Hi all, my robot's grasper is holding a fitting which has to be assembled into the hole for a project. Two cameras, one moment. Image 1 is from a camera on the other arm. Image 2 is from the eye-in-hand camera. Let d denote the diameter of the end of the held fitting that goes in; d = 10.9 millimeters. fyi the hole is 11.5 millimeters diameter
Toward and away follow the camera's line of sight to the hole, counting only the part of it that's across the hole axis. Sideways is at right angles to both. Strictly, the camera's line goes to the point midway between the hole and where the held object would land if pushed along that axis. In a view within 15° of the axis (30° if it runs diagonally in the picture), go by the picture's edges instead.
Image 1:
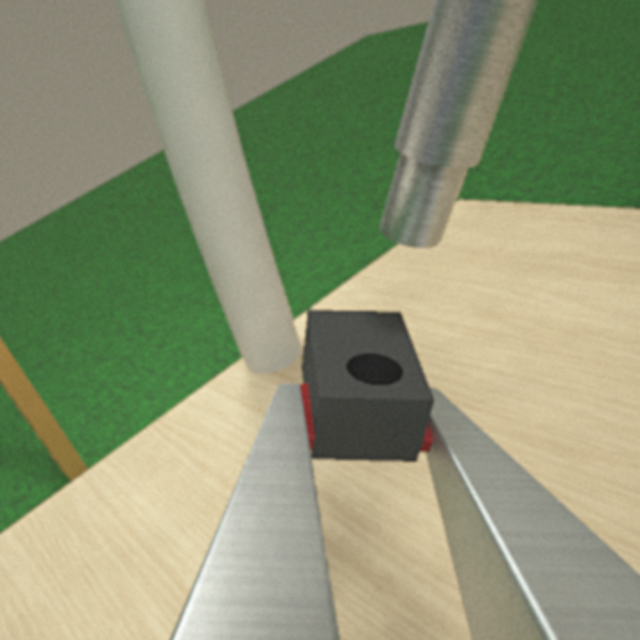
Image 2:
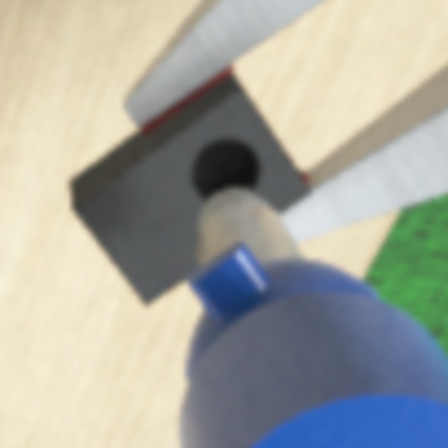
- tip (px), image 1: [409, 234]
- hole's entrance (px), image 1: [374, 368]
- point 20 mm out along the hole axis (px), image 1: [392, 278]
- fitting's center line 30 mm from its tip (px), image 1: [473, 37]
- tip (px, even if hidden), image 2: [234, 225]
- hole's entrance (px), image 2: [225, 172]
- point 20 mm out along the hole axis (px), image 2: [242, 212]
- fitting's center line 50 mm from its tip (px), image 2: [277, 329]
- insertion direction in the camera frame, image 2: [0.00, -0.51, 0.86]
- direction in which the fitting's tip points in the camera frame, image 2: [0.04, -0.43, 0.90]
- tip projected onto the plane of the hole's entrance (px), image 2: [211, 168]
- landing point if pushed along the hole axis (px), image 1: [382, 364]
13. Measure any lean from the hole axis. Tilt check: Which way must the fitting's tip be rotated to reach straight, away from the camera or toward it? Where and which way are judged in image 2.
The tip must be rotated 6° toward the camera.
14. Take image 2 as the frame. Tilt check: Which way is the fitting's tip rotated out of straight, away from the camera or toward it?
The tip is rotated 6° away from the camera.
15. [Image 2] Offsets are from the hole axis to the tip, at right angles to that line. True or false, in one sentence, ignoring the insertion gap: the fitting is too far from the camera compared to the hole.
False, it is not too far from the camera.
